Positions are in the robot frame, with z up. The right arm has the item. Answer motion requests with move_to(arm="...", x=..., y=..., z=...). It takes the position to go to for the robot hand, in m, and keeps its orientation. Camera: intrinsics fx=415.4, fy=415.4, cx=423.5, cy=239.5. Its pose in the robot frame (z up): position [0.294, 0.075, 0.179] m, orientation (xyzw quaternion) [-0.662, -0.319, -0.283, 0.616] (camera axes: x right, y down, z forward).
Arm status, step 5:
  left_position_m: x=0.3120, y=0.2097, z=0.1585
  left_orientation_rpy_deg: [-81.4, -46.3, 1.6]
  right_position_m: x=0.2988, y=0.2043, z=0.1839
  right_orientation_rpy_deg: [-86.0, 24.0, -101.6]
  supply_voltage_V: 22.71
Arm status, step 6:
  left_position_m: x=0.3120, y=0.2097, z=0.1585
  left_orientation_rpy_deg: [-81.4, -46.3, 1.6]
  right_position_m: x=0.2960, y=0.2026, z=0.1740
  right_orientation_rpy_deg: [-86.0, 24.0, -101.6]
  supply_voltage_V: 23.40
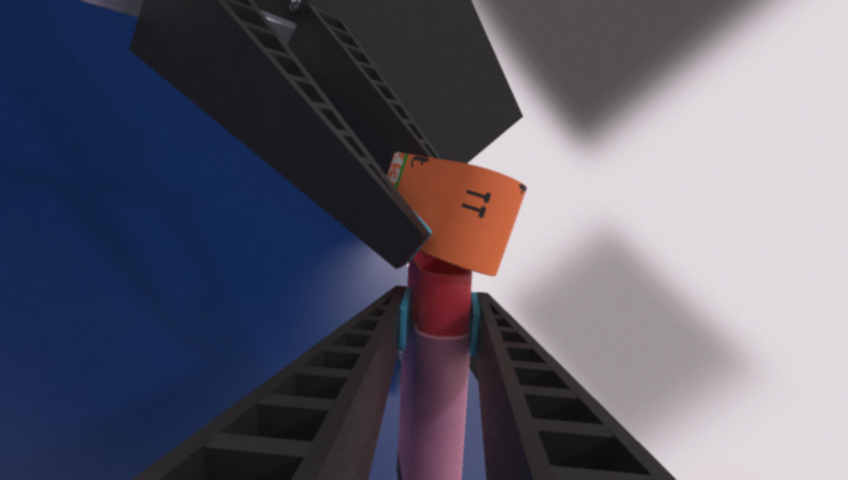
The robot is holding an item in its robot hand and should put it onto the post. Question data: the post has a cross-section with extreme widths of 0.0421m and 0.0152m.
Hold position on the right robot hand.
move_to(arm="right", x=0.2960, y=0.2026, z=0.1740)
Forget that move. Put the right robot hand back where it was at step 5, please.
move_to(arm="right", x=0.2988, y=0.2043, z=0.1839)
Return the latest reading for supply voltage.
23.40 V
